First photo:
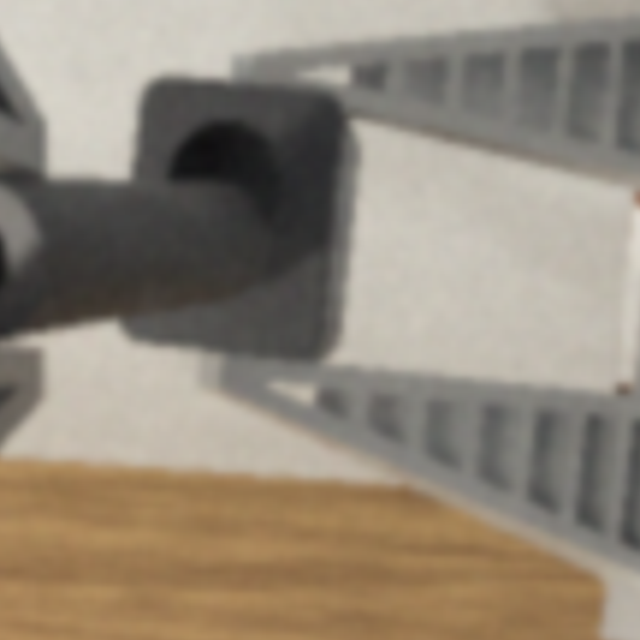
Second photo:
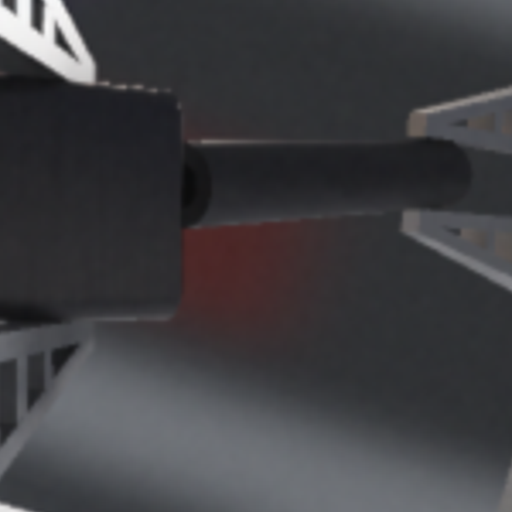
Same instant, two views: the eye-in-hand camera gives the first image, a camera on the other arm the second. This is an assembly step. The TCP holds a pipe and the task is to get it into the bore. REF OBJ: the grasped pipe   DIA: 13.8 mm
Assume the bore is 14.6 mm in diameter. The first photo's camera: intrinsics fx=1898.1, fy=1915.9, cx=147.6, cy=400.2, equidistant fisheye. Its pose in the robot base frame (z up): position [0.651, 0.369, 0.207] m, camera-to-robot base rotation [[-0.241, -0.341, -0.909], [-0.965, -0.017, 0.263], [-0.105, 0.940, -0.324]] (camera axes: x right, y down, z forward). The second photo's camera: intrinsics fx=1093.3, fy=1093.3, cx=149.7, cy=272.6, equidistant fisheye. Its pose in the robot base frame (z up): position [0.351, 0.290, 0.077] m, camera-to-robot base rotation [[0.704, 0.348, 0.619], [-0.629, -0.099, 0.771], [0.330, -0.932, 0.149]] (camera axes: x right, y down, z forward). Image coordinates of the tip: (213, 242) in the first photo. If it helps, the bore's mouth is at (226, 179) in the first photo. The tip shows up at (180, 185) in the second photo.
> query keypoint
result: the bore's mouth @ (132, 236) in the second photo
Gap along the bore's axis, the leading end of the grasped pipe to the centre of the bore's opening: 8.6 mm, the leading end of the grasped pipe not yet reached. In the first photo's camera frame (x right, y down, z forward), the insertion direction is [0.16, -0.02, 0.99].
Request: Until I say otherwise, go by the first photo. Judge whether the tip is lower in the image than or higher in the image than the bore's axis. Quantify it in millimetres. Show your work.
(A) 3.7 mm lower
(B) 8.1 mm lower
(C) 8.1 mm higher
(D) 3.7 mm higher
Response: Tip at (213, 242), bore at (226, 179)
Gap along the axis ≈ 8.6 mm
Pushed straight in, it lands at (222, 247)
Its miss has a component of 67.7 px toward the bottom of the picture
Scale that way ≈ 8.31 px/mm
Offset = 67.7 / 8.31 = 8.1 mm
So: B

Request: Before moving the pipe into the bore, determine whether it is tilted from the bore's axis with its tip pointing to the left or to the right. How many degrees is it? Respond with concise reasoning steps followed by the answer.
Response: Tip at (213, 242)
50 mm back along its center line: (67, 252)
If it were straight, that would be at (143, 209)
The difference has a component of 77.0 px to the left
At about 10.82 px/mm, that's 77.0 / 10.82 = 7.1 mm
Its rear end leans asin(7.1 / 50) = 8° that way, so its tip points to the right
So: right, 8°

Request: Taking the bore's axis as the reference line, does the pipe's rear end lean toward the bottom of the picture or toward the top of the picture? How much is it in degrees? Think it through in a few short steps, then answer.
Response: Tip at (213, 242)
50 mm back along its center line: (67, 252)
If it were straight, that would be at (143, 209)
The difference has a component of 41.3 px toward the bottom of the picture
At about 11.06 px/mm, that's 41.3 / 11.06 = 3.7 mm
Its rear end leans asin(3.7 / 50) = 4° that way, so its tip points toward the top of the picture
So: down, 4°
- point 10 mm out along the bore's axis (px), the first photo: (215, 171)
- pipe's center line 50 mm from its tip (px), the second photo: (375, 176)
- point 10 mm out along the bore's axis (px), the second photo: (186, 237)
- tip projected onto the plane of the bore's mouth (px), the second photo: (134, 182)
